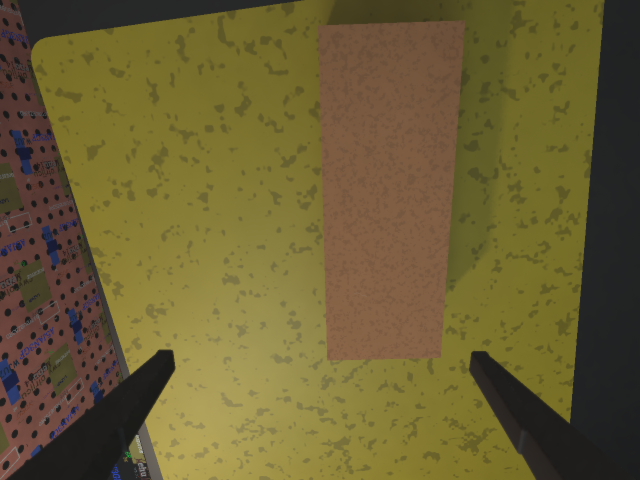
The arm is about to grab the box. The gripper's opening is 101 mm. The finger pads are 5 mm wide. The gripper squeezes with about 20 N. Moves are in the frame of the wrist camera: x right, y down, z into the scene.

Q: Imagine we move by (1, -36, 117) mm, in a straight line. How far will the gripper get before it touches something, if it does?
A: About 79 mm

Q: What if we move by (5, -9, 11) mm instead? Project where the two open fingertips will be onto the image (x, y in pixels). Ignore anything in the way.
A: (198, 325) and (470, 326)

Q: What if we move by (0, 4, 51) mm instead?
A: (215, 333) and (427, 334)

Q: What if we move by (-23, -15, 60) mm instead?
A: (175, 292) and (376, 293)

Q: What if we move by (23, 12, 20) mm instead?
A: (253, 373) and (508, 374)
